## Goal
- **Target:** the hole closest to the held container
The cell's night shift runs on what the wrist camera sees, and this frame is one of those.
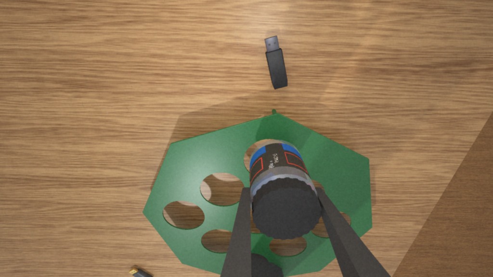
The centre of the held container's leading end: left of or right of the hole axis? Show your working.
Leading end at [275, 161], hole at [268, 160]
Gap along the axis ≈ 17.6 mm
Pushed straight in, it lands at [273, 152]
Its miss has a component of 6.3 px right
Scale that way ≈ 0.89 px/mm
Offset = 6.3 / 0.89 = 7.1 mm
Answer: right

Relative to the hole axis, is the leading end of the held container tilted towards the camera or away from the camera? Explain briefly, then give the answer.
Leading end at [275, 161]
50 mm back along its center line: [281, 192]
If it were straight, that would be at [281, 196]
The difference has a component of 3.3 px towards the camera
At about 0.87 px/mm, that's 3.3 / 0.87 = 3.8 mm
Its tail end leans asin(3.8 / 50) = 4° that way, so its leading end points away from the camera
Answer: away

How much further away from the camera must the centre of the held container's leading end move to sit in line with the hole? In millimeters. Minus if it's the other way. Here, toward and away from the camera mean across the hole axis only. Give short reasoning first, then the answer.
Leading end at [275, 161], hole at [268, 160]
Gap along the axis ≈ 17.6 mm
Pushed straight in, it lands at [273, 152]
Its miss has a component of 6.9 px towards the camera
Scale that way ≈ 0.73 px/mm
Offset = 6.9 / 0.73 = 9.5 mm
Answer: 9.5
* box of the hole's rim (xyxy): [243, 139, 292, 179]
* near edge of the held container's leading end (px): [271, 141]
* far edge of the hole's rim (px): [271, 179]
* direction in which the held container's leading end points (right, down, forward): [0.00, -0.42, 0.91]
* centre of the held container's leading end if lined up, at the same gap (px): [269, 169]
